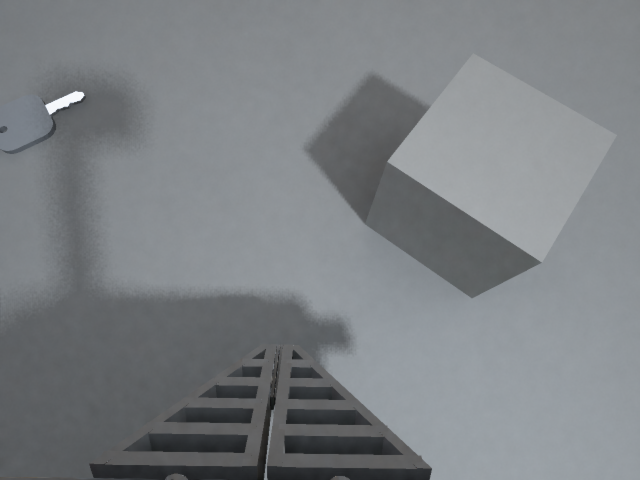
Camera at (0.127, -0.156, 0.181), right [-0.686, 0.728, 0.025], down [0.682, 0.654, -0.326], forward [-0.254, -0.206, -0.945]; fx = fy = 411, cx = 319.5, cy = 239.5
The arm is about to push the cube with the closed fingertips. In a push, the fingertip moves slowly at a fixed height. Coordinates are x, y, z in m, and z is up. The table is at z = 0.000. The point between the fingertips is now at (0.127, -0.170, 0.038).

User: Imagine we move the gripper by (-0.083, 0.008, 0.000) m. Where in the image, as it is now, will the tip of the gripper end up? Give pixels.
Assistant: (448, 202)

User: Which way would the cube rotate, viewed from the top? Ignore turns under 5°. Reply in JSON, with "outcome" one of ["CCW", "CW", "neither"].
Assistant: {"outcome": "neither"}

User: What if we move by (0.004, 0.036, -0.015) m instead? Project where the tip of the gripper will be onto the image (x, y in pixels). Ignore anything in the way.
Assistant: (347, 434)

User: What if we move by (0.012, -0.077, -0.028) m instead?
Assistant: (138, 250)

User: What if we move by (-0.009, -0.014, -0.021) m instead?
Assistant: (273, 312)

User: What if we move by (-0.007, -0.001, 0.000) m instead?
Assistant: (293, 333)

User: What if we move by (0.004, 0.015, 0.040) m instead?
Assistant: (301, 397)

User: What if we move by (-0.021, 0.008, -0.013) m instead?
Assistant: (336, 325)
